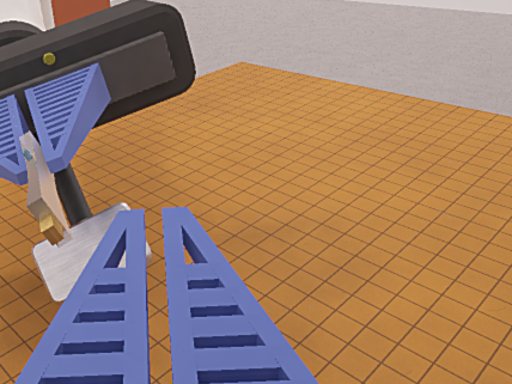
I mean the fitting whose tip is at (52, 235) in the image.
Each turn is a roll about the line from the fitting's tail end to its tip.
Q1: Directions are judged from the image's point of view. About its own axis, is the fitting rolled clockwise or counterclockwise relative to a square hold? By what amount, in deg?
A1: 12° counterclockwise

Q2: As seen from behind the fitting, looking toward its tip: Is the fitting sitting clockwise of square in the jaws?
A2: Yes
